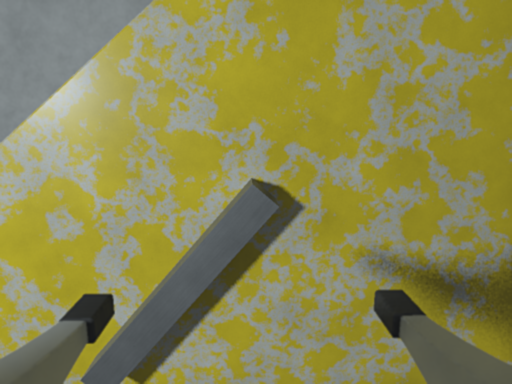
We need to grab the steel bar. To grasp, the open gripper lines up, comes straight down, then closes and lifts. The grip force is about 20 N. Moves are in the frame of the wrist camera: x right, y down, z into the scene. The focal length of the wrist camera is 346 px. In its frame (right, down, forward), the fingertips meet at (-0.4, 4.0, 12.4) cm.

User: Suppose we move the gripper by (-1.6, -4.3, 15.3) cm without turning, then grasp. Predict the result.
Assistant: It slips out as the fingers close.

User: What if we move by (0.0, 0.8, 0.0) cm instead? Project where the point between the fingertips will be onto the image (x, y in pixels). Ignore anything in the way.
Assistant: (245, 323)

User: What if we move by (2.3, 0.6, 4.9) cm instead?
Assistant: (295, 282)

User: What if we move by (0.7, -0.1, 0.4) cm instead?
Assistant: (264, 295)

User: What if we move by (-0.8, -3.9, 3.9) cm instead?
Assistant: (230, 193)

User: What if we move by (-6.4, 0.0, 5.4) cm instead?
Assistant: (124, 268)

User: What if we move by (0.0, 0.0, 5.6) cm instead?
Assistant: (248, 267)
